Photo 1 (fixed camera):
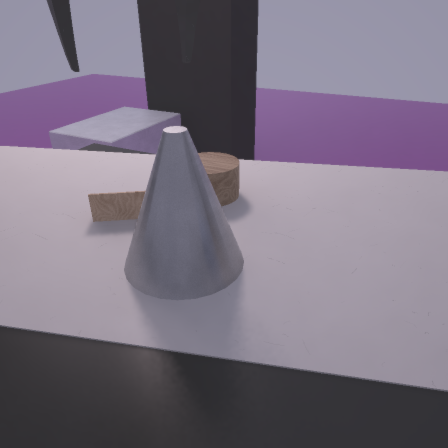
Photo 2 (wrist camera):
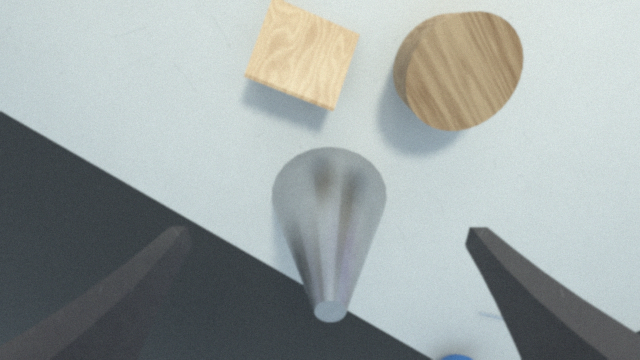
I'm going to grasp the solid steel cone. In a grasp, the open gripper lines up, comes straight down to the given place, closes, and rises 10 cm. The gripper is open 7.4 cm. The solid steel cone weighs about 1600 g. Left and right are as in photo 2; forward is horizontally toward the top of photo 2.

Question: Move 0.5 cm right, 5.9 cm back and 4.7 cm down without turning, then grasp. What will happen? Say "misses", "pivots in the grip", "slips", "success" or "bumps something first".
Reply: slips
